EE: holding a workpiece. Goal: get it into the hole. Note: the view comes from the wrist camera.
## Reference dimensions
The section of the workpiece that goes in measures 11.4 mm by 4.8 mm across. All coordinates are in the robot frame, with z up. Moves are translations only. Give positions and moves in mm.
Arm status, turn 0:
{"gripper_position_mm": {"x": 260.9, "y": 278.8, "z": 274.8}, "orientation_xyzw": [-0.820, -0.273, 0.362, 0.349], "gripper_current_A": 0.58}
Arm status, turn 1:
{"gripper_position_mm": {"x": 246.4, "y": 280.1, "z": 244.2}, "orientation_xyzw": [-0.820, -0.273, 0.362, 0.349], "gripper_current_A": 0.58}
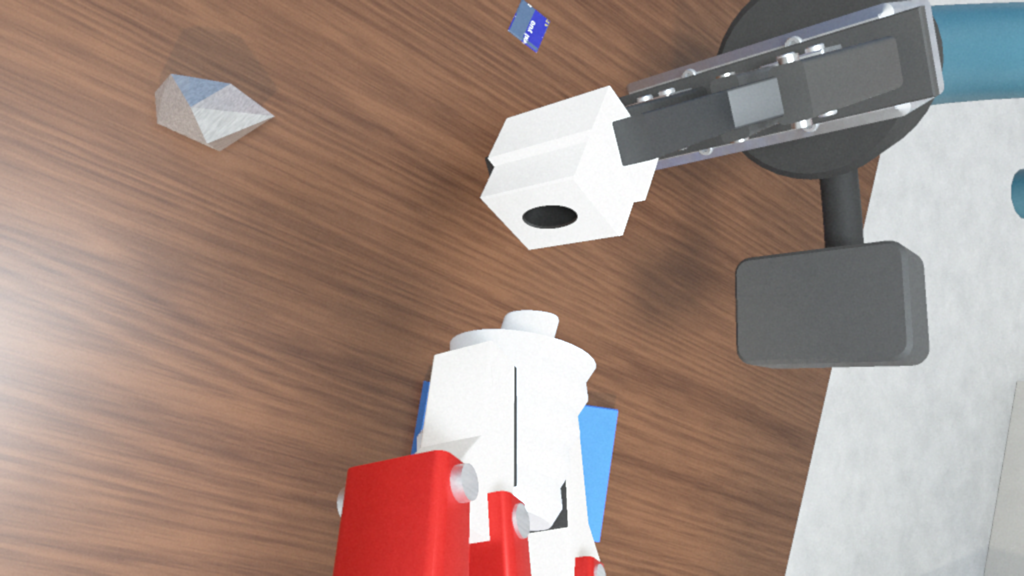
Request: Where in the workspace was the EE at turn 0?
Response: {"x": 260.9, "y": 278.8, "z": 274.8}
